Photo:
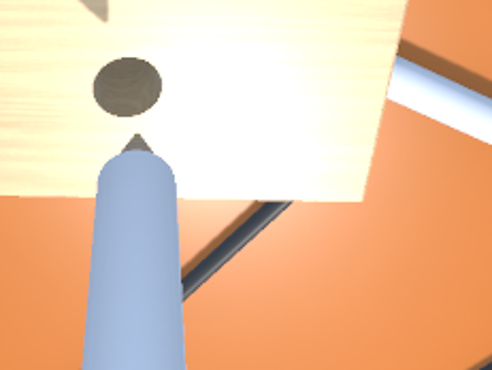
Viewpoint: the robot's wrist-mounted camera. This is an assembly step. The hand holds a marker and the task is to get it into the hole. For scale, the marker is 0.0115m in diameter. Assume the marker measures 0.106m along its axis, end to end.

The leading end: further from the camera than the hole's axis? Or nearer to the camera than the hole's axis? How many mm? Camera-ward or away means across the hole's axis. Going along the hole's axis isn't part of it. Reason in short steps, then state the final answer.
Leading end at (137, 136), hole at (127, 87)
Gap along the axis ≈ 16.7 mm
Pushed straight in, it lands at (127, 80)
Its miss has a component of 6.9 px nearer to the camera
Scale that way ≈ 4.92 px/mm
Offset = 6.9 / 4.92 = 1.4 mm
=> 1.4 mm nearer
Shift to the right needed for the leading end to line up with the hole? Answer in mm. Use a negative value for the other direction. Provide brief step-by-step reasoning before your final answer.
Leading end at (137, 136), hole at (127, 87)
Gap along the axis ≈ 16.7 mm
Pushed straight in, it lands at (127, 80)
Its miss has a component of 1.5 px to the right
Scale that way ≈ 5.77 px/mm
Offset = 1.5 / 5.77 = 0.3 mm
=> -0.3
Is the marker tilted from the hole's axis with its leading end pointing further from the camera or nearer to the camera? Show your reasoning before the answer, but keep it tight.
If it were straight, the marker would be seen about 35° from end-on
It's seen about 29° from end-on
Its back end leans 35 - 29 = 6° nearer to the camera, so its leading end points further from the camera
=> Further
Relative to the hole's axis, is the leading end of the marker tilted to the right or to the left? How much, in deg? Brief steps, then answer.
Leading end at (137, 136)
30 mm back along its center line: (135, 251)
If it were straight, that would be at (160, 269)
The difference has a component of 20.9 px to the left
At about 7.65 px/mm, that's 20.9 / 7.65 = 2.7 mm
Its back end leans asin(2.7 / 30) = 5° that way, so its leading end points to the right
=> 5° right
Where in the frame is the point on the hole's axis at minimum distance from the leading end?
(137, 144)
